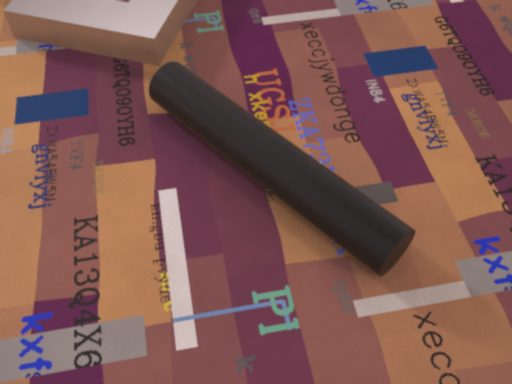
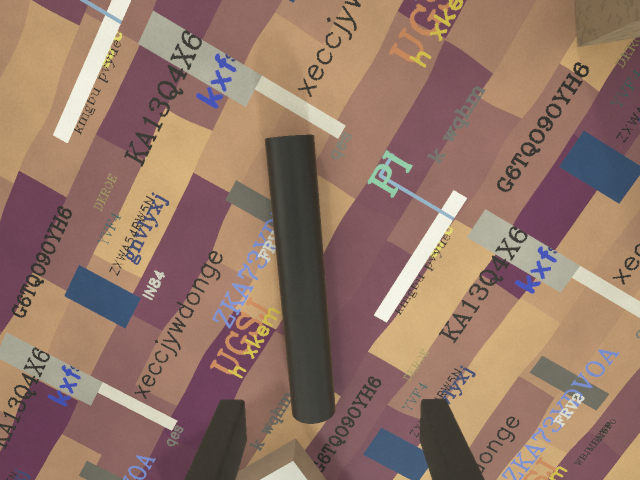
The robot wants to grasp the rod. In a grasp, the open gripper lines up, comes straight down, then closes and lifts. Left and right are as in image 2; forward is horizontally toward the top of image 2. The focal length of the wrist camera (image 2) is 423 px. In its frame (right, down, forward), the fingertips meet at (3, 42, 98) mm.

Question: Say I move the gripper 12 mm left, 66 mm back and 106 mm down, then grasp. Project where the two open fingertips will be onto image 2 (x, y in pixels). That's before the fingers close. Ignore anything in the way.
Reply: (268, 410) and (347, 410)

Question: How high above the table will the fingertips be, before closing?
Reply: 11 mm

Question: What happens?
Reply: It's held firmly, and lifts cleanly.
